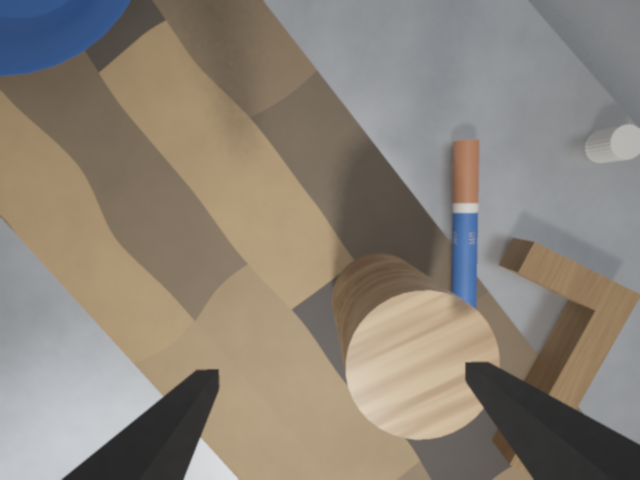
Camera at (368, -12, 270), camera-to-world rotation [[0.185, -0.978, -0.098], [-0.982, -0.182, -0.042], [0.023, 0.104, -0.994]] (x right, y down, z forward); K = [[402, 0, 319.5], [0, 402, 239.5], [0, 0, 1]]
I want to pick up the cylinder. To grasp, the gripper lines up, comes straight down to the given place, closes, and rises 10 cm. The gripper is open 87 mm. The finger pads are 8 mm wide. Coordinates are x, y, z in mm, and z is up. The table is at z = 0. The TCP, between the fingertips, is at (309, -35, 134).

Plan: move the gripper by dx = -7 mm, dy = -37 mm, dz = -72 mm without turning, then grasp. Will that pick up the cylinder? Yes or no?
Yes

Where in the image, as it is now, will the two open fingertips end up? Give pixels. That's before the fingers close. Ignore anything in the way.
(316, 341) and (477, 337)
